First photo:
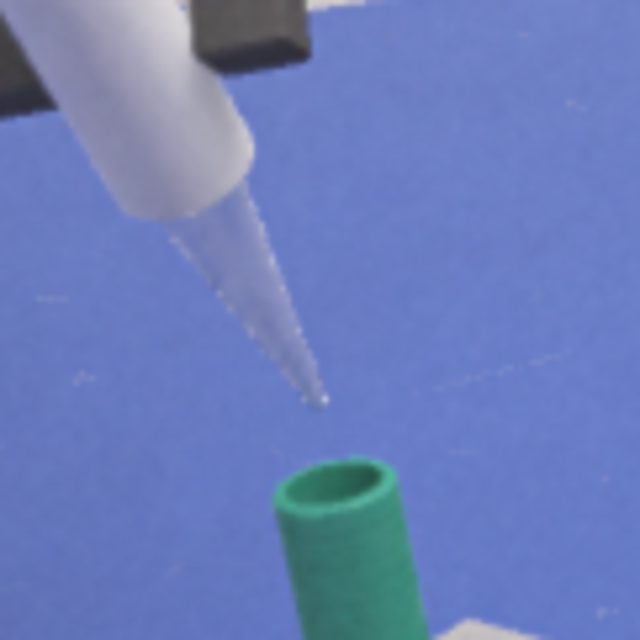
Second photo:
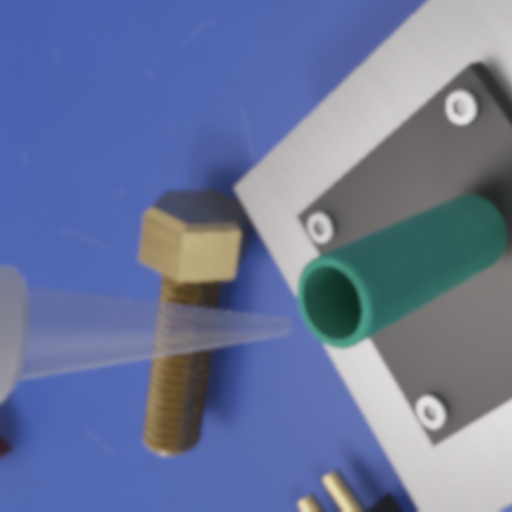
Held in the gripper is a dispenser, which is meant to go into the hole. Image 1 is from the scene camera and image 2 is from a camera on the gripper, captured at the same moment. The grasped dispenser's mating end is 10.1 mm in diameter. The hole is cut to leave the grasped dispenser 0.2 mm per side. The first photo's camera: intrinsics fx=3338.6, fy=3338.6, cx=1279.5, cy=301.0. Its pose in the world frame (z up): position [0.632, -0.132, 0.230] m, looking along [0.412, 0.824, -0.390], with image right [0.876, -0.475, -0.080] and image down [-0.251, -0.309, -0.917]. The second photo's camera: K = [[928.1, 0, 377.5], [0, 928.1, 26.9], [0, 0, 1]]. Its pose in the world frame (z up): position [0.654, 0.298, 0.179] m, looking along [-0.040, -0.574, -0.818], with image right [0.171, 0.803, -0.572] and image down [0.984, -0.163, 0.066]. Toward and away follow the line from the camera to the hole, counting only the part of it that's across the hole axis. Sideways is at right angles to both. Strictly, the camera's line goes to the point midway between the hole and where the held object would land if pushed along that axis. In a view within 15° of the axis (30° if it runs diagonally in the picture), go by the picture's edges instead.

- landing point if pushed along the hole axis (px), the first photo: (335, 483)
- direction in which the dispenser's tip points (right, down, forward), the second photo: [0.82, 0.16, 0.56]
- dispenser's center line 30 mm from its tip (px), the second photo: (60, 331)
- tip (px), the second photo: (287, 326)
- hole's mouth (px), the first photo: (333, 483)
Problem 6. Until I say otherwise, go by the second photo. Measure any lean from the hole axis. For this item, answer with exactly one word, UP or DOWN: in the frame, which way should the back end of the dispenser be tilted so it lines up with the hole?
DOWN
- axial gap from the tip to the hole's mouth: 9.6 mm
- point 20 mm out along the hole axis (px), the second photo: (232, 352)
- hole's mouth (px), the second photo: (331, 302)
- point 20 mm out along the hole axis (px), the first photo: (298, 316)
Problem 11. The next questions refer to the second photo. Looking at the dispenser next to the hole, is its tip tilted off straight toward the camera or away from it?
Its tip is tilted off toward the camera.
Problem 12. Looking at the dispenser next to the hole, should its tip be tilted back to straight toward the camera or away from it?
Its tip should be tilted back away from the camera.
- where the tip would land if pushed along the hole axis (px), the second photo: (332, 304)
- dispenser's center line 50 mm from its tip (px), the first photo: (126, 69)
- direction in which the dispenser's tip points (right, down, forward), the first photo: [0.17, 0.67, 0.72]
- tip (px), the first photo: (318, 403)
